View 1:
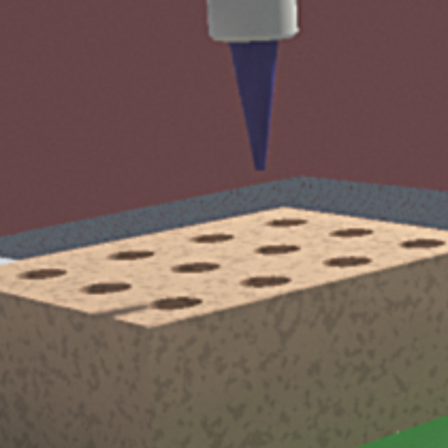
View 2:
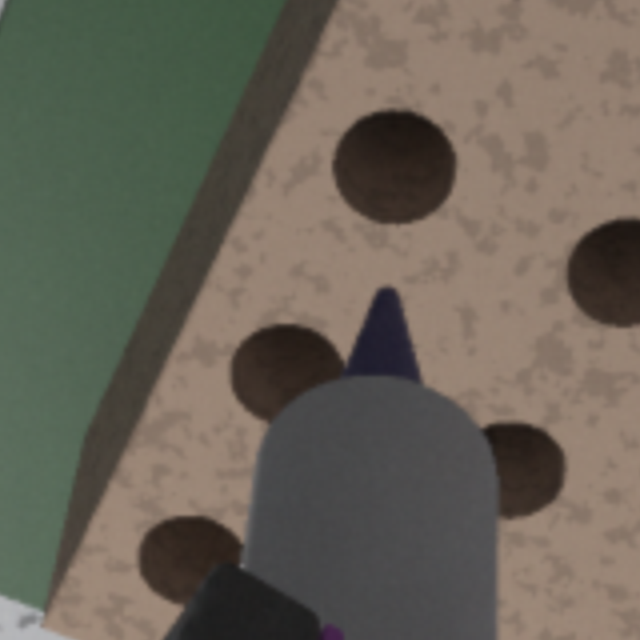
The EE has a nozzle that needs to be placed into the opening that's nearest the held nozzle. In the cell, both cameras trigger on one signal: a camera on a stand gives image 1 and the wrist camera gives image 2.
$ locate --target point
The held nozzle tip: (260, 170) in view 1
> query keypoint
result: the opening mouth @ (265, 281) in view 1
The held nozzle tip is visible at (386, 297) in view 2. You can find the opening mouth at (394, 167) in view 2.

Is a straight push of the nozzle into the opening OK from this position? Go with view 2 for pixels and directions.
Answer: Yes. It's lined up and straight, so guide it straight in.
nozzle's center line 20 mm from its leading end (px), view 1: (255, 78)
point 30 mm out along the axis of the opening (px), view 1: (258, 146)
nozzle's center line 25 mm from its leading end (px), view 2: (377, 449)
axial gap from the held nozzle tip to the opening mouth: 24.8 mm
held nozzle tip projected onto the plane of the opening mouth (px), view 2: (394, 170)
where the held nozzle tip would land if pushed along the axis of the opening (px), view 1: (266, 281)
